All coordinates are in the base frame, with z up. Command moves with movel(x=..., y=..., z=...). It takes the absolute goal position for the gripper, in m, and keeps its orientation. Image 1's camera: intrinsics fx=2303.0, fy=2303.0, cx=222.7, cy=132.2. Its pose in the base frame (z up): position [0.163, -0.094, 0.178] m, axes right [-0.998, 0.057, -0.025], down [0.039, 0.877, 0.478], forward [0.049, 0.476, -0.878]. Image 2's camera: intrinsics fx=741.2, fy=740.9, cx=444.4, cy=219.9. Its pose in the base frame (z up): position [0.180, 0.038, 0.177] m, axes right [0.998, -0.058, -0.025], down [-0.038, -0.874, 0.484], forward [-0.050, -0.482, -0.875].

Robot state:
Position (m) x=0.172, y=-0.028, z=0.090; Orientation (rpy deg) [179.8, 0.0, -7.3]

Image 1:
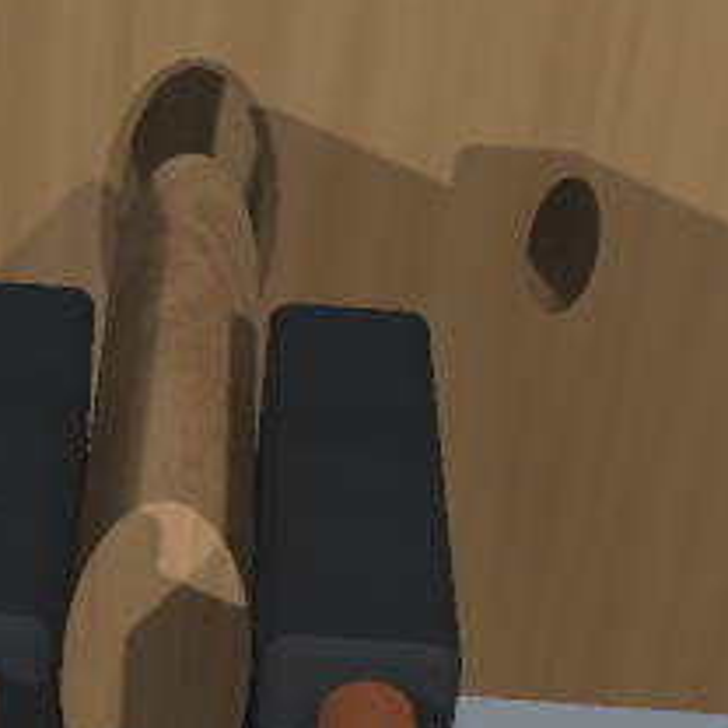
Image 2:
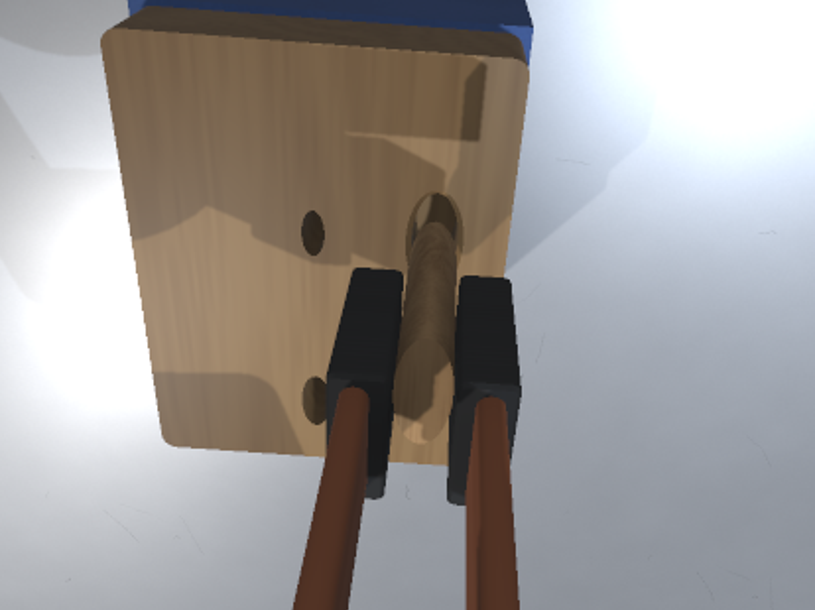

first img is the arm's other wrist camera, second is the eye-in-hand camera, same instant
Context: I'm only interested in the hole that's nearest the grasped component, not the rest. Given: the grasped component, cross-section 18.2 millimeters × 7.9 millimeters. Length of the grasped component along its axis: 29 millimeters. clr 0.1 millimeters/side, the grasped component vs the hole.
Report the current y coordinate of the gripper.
-0.028
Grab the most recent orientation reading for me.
[179.8, 0.0, -7.3]
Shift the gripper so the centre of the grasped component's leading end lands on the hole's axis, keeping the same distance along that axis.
movel(x=0.172, y=-0.028, z=0.090)
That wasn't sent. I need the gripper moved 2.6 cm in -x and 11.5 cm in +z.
movel(x=0.146, y=-0.028, z=0.205)
